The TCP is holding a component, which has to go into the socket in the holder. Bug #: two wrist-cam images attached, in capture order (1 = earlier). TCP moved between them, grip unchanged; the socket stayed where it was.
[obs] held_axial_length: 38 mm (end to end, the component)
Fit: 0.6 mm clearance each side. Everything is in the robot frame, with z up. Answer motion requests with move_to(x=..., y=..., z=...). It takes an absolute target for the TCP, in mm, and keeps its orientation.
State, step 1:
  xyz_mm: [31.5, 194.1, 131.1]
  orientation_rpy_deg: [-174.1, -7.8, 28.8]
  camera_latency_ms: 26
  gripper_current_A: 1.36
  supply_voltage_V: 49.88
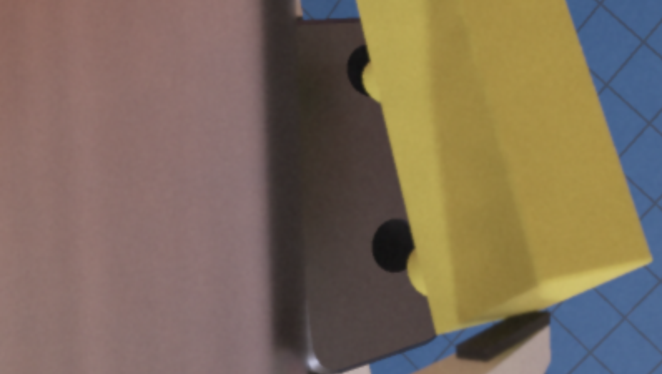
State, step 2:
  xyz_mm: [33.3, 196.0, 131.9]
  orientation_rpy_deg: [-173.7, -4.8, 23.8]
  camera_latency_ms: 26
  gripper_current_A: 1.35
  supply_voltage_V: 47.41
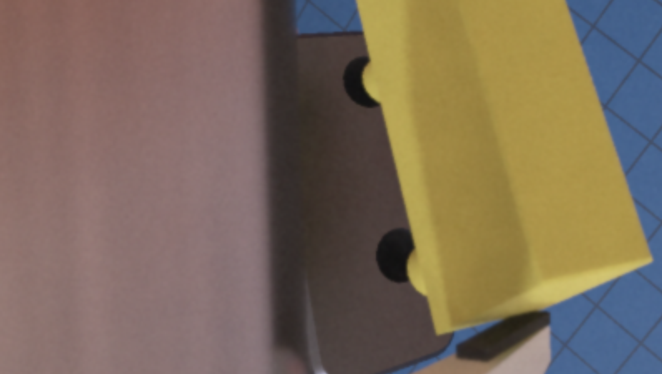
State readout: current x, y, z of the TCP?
[33.3, 196.0, 131.9]

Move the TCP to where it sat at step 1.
move_to(x=31.5, y=194.1, z=131.1)
